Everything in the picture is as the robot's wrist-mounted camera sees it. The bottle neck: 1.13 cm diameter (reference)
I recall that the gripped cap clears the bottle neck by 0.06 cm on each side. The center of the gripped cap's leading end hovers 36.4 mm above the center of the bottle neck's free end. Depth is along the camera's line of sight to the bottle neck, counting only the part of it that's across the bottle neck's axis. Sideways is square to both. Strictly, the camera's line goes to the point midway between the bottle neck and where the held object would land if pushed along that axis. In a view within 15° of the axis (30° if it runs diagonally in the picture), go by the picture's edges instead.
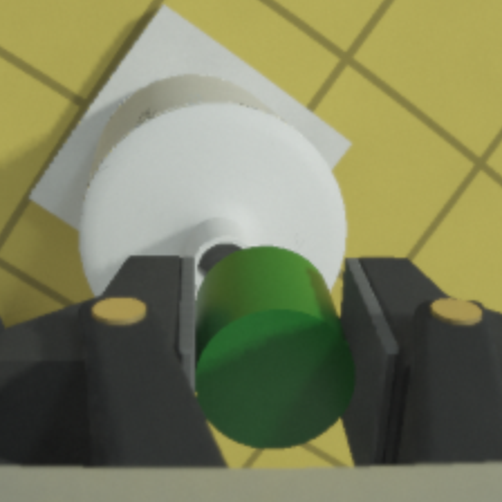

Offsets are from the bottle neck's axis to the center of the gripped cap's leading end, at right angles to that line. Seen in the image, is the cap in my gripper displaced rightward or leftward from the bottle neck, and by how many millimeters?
Rightward, 3.1 mm

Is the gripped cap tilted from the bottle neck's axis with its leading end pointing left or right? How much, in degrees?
right, 5°

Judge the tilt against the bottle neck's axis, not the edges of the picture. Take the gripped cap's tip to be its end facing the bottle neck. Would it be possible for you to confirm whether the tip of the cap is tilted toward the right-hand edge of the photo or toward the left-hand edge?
It is tilted toward the right-hand edge.

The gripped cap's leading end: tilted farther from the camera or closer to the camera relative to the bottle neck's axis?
closer

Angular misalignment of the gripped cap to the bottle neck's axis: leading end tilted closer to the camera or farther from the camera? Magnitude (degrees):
closer, 3°

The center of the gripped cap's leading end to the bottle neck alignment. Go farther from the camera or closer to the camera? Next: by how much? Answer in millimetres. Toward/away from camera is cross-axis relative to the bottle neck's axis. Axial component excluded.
farther, 6.1 mm

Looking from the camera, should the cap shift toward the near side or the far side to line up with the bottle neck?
Far side

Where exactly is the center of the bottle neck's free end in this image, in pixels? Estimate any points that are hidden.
(225, 269)

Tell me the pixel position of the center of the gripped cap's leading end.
(263, 308)

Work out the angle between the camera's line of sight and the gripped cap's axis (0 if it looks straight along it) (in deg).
25°

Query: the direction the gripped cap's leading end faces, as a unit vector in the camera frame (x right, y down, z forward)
[0.00, -0.45, 0.90]

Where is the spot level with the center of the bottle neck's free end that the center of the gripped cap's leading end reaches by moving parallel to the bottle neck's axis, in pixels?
(230, 230)

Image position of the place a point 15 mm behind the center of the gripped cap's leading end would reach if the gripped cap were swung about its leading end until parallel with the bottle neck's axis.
(283, 358)

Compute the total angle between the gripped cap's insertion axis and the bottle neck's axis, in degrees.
6°
